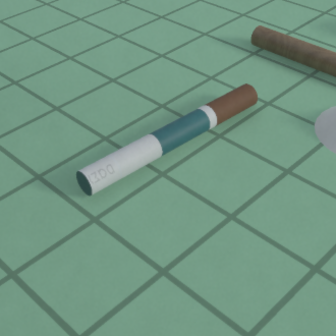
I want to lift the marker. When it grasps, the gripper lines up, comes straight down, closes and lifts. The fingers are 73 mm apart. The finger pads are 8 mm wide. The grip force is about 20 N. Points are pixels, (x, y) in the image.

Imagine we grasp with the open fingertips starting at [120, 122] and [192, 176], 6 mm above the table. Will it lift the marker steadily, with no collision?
Yes.
